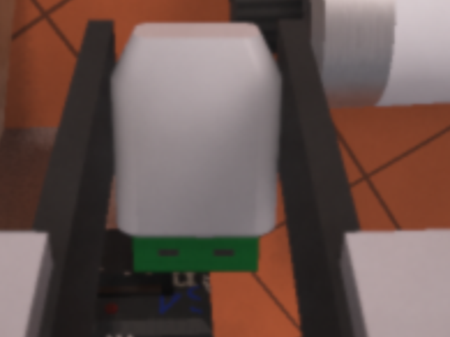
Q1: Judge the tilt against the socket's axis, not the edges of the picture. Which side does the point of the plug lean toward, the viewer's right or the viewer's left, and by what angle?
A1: The viewer's left, 2°
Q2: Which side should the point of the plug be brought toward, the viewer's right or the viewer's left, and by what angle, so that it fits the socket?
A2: The viewer's right, 2°
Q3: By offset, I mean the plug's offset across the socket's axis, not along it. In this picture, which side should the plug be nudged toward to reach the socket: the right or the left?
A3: It should be nudged toward the left.
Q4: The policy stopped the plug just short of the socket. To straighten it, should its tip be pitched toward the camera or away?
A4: Its tip should be pitched away from the camera.
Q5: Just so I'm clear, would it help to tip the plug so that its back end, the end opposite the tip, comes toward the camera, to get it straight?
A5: Yes
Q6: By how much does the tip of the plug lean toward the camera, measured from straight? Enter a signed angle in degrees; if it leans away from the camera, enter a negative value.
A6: 6°
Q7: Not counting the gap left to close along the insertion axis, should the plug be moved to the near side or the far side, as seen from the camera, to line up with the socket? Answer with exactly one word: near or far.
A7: far
